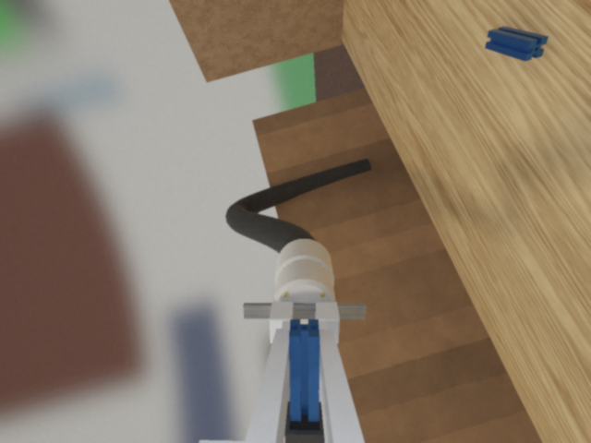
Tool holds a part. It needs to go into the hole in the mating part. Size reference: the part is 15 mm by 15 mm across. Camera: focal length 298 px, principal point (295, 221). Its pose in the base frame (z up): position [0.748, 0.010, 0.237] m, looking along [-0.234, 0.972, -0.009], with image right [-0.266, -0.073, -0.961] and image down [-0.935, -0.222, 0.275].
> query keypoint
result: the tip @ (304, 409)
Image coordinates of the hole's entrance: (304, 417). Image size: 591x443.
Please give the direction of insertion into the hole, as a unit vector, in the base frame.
[-0.97, 0.01, 0.26]

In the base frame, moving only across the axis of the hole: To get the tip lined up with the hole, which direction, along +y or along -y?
-y

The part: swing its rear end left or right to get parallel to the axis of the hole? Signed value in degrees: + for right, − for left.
0

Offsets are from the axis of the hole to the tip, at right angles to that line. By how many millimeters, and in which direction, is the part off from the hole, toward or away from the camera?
2 mm away from the camera

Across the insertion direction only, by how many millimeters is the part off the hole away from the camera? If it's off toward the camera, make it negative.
+2 mm

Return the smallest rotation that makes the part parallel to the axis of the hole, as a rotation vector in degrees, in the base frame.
[0, 0, 0]

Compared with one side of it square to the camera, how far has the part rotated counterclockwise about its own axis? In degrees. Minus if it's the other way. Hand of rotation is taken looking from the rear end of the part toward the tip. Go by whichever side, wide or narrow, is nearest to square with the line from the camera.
0

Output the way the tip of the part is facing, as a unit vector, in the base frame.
[-0.97, 0.01, 0.26]

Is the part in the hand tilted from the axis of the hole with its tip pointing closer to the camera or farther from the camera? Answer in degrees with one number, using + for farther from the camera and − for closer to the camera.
0

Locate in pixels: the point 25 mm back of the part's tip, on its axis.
(304, 370)

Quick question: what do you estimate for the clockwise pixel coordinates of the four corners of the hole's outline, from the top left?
(290, 404), (318, 405), (319, 430), (289, 430)

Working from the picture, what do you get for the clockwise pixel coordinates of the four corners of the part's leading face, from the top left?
(291, 397), (317, 398), (318, 421), (290, 420)

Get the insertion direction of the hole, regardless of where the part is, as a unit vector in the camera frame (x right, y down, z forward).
[0.01, 0.97, 0.24]

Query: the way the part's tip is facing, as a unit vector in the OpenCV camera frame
[0.01, 0.97, 0.24]

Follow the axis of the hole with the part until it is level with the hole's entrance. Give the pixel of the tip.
(304, 414)

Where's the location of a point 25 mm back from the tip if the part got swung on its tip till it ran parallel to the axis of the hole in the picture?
(304, 370)
